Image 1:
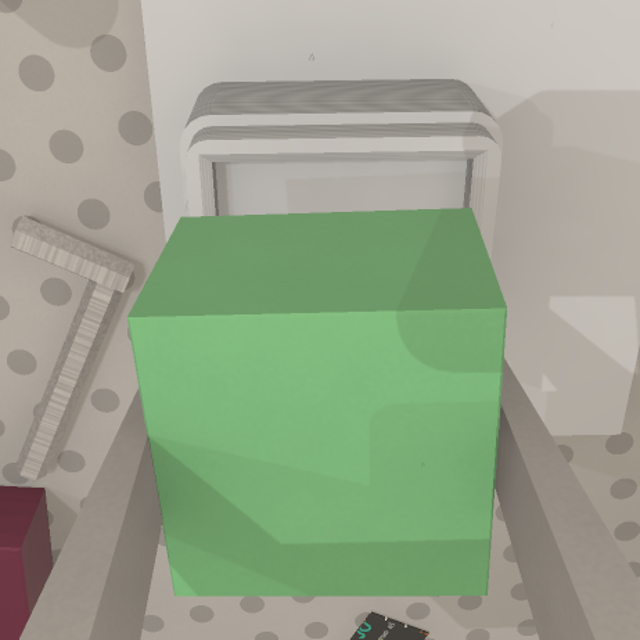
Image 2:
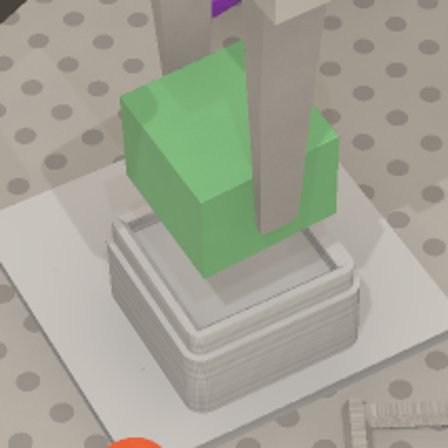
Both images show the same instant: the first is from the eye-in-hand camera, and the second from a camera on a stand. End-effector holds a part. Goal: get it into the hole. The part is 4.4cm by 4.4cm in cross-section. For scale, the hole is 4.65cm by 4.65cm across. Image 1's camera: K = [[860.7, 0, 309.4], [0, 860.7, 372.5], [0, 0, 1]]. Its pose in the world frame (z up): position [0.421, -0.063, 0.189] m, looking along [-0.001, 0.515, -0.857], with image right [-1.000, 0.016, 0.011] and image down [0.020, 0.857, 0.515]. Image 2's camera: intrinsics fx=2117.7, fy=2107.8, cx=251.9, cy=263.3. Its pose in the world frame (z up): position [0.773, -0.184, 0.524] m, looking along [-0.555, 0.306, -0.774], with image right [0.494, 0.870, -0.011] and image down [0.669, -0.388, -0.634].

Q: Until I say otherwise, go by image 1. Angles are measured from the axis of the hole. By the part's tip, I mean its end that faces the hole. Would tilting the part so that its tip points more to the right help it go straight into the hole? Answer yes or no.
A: no
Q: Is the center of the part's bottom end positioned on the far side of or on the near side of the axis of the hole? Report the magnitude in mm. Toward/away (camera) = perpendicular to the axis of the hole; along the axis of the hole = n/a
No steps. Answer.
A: 2 mm to the near side
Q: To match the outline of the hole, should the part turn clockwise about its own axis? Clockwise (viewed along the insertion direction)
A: Yes
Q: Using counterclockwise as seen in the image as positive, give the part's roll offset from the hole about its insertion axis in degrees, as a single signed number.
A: 2
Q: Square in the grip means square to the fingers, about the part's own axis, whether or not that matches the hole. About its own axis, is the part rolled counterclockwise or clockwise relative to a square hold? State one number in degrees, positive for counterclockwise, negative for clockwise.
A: 0
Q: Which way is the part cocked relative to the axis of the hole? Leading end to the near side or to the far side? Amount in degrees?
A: 2° to the far side
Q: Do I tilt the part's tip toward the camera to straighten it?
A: Yes.
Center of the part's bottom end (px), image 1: x=330, y=341
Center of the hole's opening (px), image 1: x=342, y=284
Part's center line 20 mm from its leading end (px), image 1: x=326, y=405
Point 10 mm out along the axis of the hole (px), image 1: x=344, y=308
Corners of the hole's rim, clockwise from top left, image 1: x=210, y=165, x=475, y=161, x=455, y=386, x=227, y=390
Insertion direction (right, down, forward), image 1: [-0.01, -0.51, 0.86]
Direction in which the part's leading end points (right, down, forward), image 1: [0.05, -0.49, 0.87]
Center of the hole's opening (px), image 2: x=231, y=240
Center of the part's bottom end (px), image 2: x=230, y=194
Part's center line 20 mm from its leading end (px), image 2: x=229, y=151
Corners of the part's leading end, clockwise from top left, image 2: x=126, y=175, x=255, y=113, x=336, y=214, x=204, y=279
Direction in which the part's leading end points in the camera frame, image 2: [0.01, 0.58, 0.81]
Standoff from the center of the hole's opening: 25 mm
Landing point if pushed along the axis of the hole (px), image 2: x=232, y=249
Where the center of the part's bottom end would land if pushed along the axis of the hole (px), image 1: x=326, y=277
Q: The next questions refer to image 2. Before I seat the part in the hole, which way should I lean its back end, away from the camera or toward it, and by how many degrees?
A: Away from the camera, by 4 degrees.
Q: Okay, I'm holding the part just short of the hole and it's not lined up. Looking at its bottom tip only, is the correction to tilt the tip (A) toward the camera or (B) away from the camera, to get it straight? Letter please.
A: A
